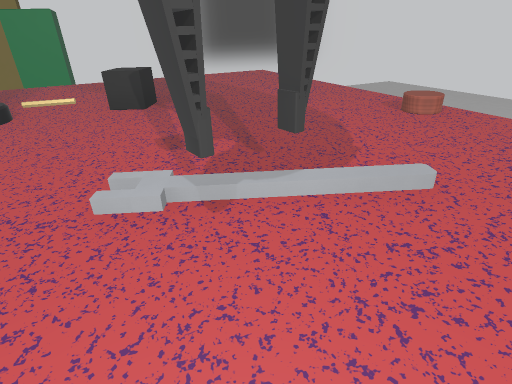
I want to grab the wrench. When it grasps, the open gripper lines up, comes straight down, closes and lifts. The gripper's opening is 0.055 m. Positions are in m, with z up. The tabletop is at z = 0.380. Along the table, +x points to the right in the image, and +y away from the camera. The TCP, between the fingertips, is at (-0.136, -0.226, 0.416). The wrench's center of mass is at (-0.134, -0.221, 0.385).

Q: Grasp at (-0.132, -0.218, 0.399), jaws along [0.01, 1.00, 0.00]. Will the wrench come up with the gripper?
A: No.
